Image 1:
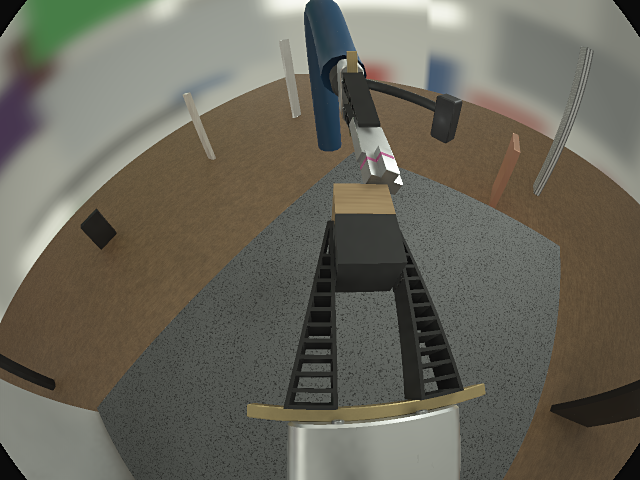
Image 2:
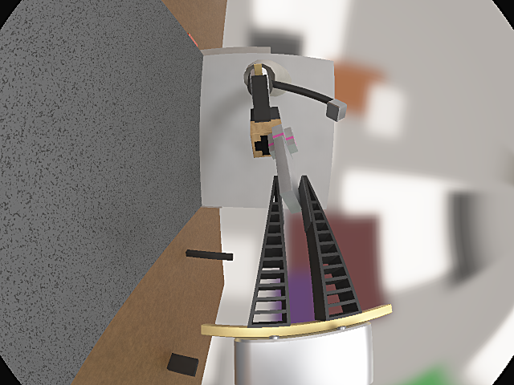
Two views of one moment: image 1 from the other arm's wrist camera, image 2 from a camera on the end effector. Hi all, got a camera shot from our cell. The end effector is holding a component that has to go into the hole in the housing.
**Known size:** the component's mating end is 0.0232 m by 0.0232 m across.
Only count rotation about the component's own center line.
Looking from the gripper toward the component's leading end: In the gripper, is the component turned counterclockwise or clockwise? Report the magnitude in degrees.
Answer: 24 deg counterclockwise

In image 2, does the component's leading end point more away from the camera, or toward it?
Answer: Away

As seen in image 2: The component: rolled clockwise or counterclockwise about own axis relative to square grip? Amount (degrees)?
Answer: 24 deg counterclockwise

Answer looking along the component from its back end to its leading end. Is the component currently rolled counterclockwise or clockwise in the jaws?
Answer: Counterclockwise
